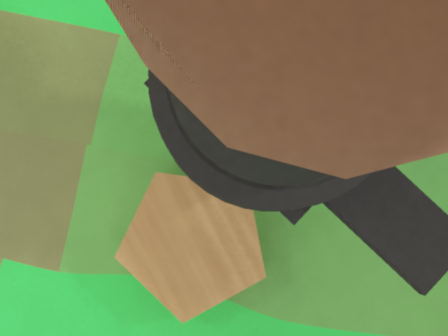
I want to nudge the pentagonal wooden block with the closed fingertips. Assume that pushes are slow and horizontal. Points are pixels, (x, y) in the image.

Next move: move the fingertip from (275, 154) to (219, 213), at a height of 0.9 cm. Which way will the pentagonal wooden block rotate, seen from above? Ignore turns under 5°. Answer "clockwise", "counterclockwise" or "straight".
straight
